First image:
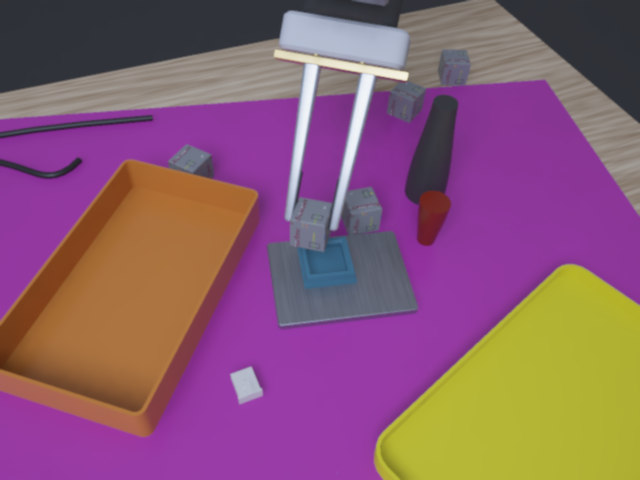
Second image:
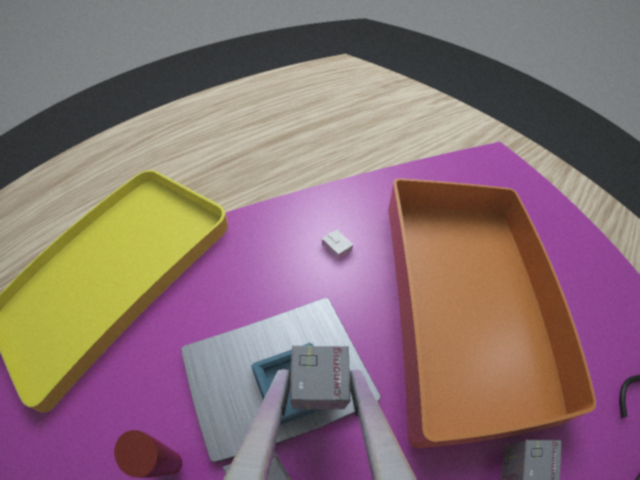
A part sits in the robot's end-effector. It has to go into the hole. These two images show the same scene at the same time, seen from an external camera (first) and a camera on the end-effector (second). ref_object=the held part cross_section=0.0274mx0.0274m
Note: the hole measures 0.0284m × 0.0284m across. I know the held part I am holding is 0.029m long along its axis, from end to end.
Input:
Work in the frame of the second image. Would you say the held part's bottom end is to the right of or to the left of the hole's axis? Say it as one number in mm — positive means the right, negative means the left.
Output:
14

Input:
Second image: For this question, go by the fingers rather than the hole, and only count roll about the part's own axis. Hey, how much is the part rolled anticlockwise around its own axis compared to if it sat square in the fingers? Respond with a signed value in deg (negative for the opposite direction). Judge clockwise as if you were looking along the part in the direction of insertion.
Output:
-0.1

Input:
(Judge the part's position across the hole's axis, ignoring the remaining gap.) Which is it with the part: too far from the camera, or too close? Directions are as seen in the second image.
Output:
Too close to the camera, 8 mm.

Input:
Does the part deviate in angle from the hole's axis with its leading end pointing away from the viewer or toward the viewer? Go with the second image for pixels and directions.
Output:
Away

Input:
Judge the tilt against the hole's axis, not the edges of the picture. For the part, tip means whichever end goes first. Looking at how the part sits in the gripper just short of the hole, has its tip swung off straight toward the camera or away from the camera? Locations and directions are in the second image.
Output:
Its tip has swung 4.5° away from the camera.

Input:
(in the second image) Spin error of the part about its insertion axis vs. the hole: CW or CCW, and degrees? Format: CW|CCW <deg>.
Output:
CW 23.3

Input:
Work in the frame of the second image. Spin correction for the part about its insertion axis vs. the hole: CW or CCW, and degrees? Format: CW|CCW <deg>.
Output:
CCW 23.3
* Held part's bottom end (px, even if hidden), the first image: (311, 237)
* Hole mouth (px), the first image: (326, 256)
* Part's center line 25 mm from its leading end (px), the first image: (311, 214)
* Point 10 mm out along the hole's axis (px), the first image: (327, 248)
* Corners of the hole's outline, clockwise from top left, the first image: (306, 244), (341, 241), (347, 268), (312, 272)
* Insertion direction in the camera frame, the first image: [-0.04, 0.65, 0.76]
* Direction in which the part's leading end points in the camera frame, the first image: [-0.03, 0.71, 0.71]
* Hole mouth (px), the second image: (293, 380)
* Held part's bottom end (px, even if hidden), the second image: (318, 385)
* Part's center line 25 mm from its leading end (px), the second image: (320, 374)
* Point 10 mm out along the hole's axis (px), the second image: (291, 375)
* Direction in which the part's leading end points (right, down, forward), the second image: [-0.03, 0.61, 0.79]
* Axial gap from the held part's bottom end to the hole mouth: 11 mm
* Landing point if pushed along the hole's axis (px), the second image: (318, 390)
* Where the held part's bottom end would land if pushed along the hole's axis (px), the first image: (310, 246)
